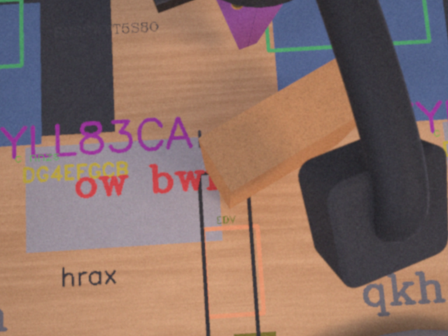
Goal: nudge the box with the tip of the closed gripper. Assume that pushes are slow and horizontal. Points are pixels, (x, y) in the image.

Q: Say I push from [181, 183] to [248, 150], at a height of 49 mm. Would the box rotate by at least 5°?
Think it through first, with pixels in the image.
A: In the image, it goes mostly right.
The center of mass is at [278, 141]. Projected to the push's height, it's at [283, 132].
The push's line passes through the center of mass.
Pushing right, through the center of mass, slides it with almost no turn.
Answer: No.
